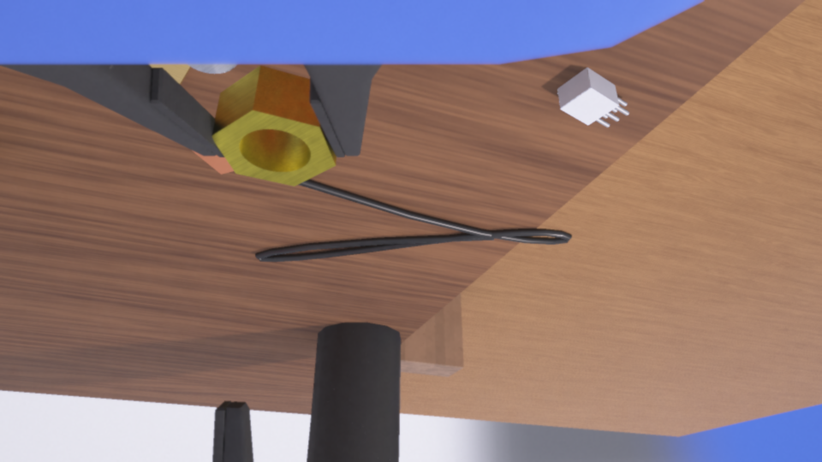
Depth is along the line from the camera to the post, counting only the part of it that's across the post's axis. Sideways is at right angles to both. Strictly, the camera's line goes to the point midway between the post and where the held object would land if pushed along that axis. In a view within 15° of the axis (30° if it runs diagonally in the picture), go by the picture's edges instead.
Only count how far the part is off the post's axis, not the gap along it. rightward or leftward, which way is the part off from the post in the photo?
rightward
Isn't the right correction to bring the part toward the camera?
Yes
